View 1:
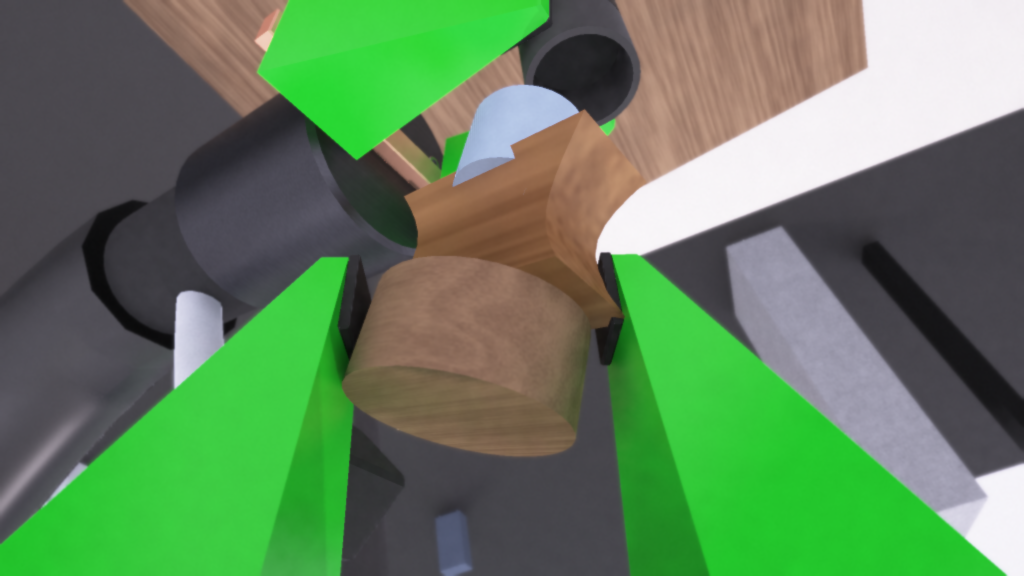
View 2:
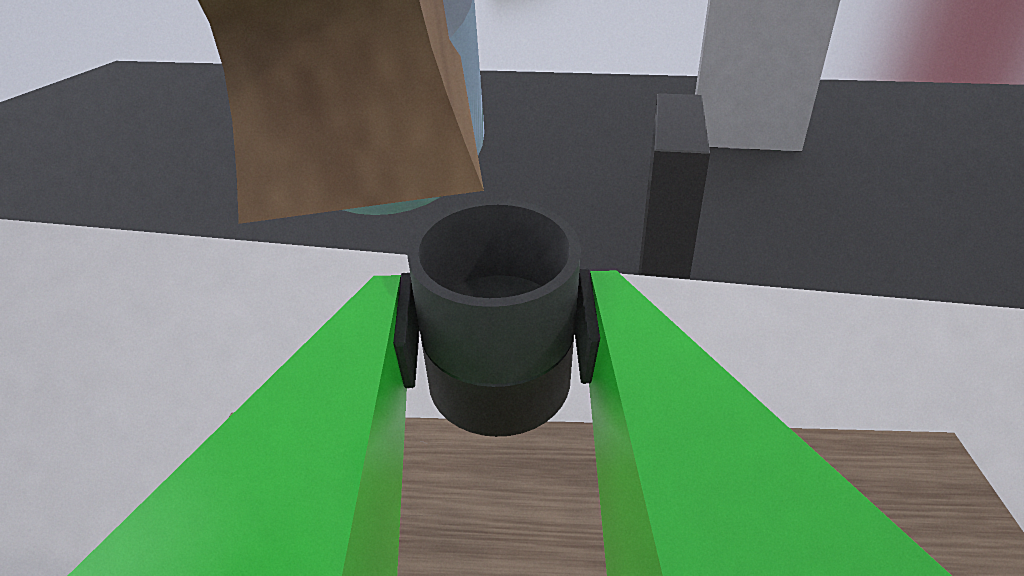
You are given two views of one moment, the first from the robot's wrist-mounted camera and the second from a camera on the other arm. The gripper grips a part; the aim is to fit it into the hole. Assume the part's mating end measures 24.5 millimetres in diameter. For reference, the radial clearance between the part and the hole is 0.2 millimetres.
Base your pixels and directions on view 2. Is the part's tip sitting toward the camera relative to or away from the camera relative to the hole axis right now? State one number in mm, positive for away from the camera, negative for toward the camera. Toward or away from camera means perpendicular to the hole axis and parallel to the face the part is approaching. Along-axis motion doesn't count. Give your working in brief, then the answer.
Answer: View 2: tip at (387, 139), hole at (494, 247)
View 1: tip at (531, 129), hole at (582, 82)
Let g be the gap along the axis, d the offset away from view 2's camera, and s the offset to the right in view 2
s ≈ -13.6 mm
In view 2 it looks 13.9 mm out along the axis: 0.79 g + 0.61 d + 0.05 s = 13.9
In view 1 it looks -12.9 mm across the axis (right is positive): 0.94 d + 0.34 s = -12.9
Solving: g = 25.3 mm, d = -8.8 mm
Answer: -8.8
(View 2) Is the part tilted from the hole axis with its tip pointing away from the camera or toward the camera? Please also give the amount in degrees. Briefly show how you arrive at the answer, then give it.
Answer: If it were straight, the part would be seen about 63° from end-on
It's seen about 45° from end-on
Its rear end leans 63 - 45 = 18° toward the camera, so its tip points away from the camera
Answer: 18 degrees away
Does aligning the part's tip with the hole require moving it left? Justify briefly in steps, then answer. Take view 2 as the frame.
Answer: Tip at (387, 139), hole at (494, 247)
Gap along the axis ≈ 25.3 mm
Pushed straight in, it lands at (412, 290)
Its miss has a component of 85.9 px left
Scale that way ≈ 6.31 px/mm
Offset = 85.9 / 6.31 = 13.6 mm
Answer: no
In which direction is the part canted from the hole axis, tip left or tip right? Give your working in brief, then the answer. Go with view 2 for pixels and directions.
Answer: Tip at (387, 139)
10 mm back along its center line: (369, 75)
If it were straight, that would be at (373, 59)
The difference has a component of 4.1 px left
At about 9.05 px/mm, that's 4.1 / 9.05 = 0.5 mm
Its rear end leans asin(0.5 / 10) = 3° that way, so its tip points right
Answer: right
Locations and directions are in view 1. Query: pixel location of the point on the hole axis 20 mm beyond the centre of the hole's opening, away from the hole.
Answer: (596, 130)
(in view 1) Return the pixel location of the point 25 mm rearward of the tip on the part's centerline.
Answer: (507, 222)
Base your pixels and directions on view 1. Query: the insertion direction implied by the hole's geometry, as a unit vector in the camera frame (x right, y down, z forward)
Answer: [-0.08, -0.76, 0.64]
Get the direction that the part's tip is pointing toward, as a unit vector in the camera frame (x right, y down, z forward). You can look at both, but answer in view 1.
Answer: [0.20, -0.84, 0.50]
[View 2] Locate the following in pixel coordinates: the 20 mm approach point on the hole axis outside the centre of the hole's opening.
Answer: (489, 136)
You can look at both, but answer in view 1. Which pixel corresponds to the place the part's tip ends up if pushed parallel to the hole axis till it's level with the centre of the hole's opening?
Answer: (520, 66)
